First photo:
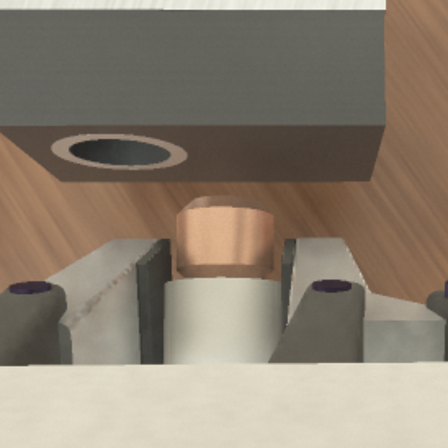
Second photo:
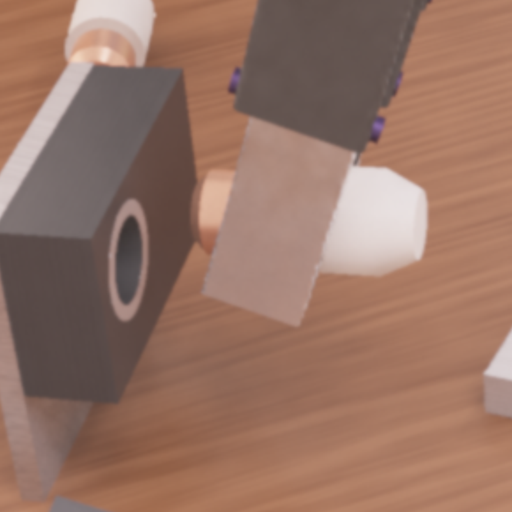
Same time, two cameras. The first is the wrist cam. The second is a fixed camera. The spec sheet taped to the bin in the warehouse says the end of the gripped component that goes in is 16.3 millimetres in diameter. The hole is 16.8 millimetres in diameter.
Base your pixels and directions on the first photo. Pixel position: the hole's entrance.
[120, 152]
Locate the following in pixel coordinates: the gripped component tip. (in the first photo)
[225, 202]
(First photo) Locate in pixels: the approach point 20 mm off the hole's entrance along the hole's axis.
[117, 270]
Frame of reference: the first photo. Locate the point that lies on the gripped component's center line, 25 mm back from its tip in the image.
[224, 351]
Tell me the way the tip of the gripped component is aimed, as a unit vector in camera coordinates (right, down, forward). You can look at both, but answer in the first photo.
[-0.01, -0.99, 0.12]
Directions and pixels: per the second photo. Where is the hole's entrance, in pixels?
[128, 260]
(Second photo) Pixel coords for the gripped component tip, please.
[199, 211]
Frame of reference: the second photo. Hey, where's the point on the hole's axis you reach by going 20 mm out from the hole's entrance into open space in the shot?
[233, 267]
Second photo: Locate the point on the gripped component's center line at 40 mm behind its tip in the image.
[407, 224]
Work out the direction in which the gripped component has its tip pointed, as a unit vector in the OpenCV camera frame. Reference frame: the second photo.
[-0.97, -0.07, 0.22]
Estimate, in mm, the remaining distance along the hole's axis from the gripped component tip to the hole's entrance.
9 mm
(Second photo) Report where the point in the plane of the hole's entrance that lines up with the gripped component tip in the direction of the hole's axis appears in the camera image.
[156, 208]
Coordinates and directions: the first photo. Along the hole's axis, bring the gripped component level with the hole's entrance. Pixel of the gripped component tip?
[226, 153]
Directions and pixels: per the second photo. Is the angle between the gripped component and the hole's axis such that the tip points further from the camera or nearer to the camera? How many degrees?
0.0°
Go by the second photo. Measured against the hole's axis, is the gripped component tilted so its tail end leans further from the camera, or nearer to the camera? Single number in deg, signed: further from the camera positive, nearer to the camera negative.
0.0
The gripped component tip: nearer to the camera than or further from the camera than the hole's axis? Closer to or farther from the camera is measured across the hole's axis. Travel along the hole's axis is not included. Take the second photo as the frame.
Further
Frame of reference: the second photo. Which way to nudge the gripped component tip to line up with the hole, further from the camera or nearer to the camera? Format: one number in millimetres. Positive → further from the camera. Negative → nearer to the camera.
-15
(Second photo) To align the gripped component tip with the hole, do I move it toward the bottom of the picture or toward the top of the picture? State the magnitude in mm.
Down, 10 mm
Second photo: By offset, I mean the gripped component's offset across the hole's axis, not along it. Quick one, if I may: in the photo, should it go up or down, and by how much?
Down, 10 mm
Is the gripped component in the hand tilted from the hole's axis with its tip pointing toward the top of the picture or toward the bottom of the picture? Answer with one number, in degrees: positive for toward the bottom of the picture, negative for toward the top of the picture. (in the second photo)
0.0
